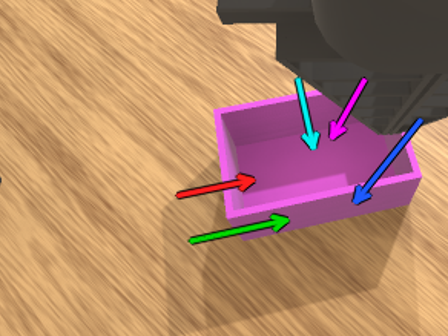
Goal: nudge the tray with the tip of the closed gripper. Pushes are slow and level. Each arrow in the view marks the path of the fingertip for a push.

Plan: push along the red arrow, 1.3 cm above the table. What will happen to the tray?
It slides along with almost no turn.

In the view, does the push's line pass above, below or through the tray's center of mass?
Through it

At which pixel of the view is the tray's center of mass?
(316, 162)

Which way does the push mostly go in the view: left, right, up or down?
right

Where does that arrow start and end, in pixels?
From (178, 195) to (252, 180)
